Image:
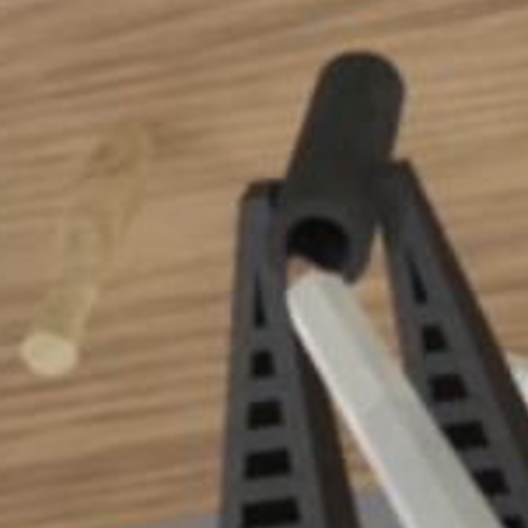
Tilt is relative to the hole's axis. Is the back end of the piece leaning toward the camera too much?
Yes
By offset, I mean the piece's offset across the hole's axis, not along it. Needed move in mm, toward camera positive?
-2.0 mm
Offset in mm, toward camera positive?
2.0 mm
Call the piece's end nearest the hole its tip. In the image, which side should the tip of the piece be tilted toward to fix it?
Right
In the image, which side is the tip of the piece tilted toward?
Left
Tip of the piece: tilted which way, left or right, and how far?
18° to the left
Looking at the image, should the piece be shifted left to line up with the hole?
No
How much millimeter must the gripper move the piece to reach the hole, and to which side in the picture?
3.1 mm to the right
